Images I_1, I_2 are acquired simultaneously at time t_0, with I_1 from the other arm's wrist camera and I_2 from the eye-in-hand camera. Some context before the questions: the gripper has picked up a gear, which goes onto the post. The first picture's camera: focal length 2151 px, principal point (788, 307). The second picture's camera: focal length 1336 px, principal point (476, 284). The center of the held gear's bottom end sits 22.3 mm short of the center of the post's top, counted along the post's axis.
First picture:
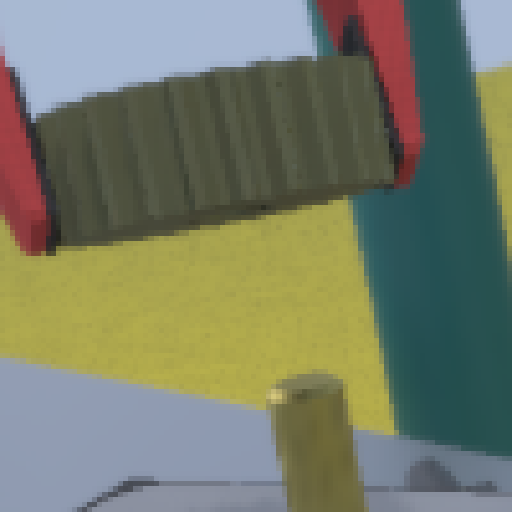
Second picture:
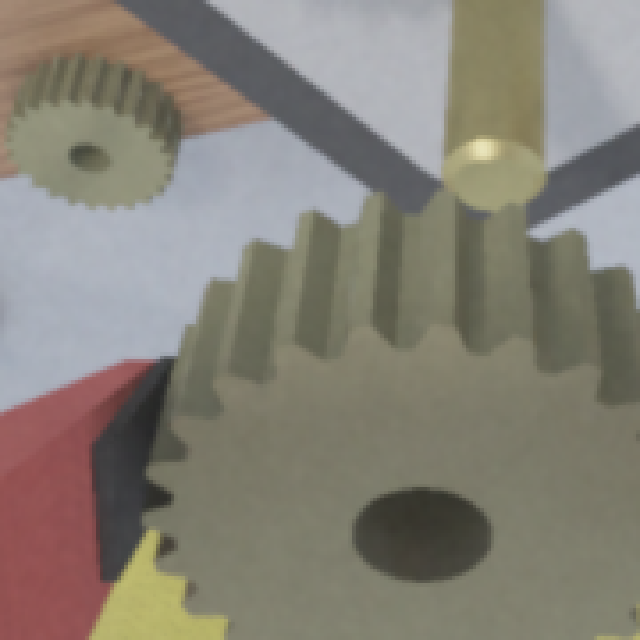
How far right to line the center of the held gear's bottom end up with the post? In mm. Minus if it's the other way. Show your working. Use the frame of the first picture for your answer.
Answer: Leading end at (230, 214), post at (303, 381)
Gap along the axis ≈ 22.3 mm
Pushed straight on, it lands at (265, 391)
Its miss has a component of 39.0 px left
Scale that way ≈ 8.45 px/mm
Offset = 39.0 / 8.45 = 4.6 mm
=> 4.6
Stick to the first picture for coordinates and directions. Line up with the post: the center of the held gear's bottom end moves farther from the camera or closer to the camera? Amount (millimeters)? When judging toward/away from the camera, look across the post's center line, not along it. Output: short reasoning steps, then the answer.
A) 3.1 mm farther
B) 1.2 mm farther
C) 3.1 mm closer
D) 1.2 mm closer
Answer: The first picture: leading end at (230, 214), post at (303, 381)
The second picture: leading end at (427, 395), post at (493, 184)
Let g be the gap along the axis, d the offset away from the first picture's camera, and s the offset to the right in the first picture
s ≈ -4.6 mm
In the first picture it looks 21.1 mm out along the axis: 0.96 g + 0.28 d = 21.1
In the second picture it looks 16.9 mm out along the axis: 0.75 g - 0.64 d + 0.13 s = 16.9
Solving: g = 22.3 mm, d = -1.2 mm
=> B
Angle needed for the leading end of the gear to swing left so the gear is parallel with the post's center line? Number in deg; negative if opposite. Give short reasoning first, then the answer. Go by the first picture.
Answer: Leading end at (230, 214)
10 mm back along its center line: (212, 131)
If it were straight, that would be at (214, 131)
The difference has a component of 2.0 px left
At about 8.77 px/mm, that's 2.0 / 8.77 = 0.2 mm
Its back end leans asin(0.2 / 10) = 1° that way, so its leading end points right
=> 1
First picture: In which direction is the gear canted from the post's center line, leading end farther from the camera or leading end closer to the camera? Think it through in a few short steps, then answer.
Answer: If it were straight, the gear would be seen about 79° from end-on
It's seen about 94° from end-on
Its back end leans 94 - 79 = 15° farther from the camera, so its leading end points closer to the camera
=> Closer
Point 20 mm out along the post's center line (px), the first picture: (273, 223)
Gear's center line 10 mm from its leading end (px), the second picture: (424, 487)
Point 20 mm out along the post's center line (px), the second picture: (487, 372)
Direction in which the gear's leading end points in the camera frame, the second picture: [0.00, -0.62, 0.79]
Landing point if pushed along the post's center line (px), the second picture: (440, 184)
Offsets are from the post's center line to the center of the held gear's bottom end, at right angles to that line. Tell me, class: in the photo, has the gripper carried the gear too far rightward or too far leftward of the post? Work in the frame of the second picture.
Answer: It has carried it too far leftward.
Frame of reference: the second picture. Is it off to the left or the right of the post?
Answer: left
